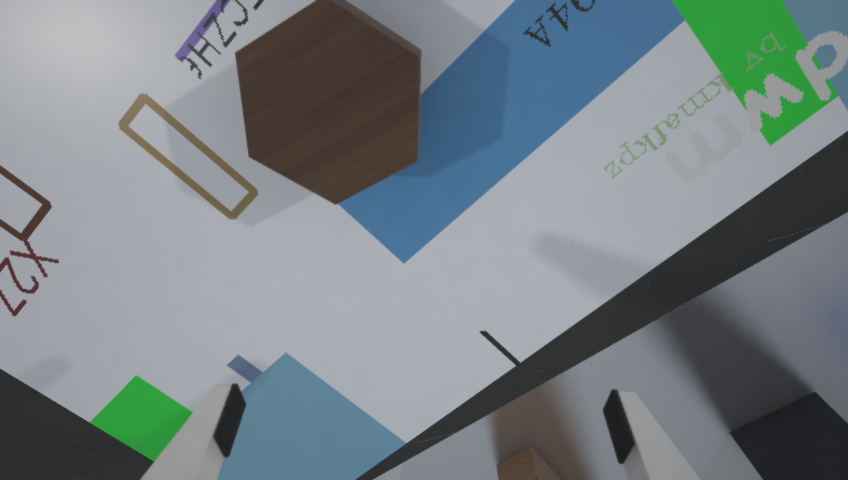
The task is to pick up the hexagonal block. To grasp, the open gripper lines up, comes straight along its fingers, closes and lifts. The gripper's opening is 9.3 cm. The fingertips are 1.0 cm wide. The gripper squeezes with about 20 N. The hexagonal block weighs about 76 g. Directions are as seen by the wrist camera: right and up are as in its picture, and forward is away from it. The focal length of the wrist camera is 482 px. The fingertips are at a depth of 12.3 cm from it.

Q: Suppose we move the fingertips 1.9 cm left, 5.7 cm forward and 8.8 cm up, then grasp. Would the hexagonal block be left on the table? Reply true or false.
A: false

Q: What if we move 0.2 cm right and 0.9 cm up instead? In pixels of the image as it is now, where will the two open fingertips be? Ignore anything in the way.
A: [250, 357] and [614, 363]

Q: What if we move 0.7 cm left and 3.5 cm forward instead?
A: [262, 359] and [545, 363]
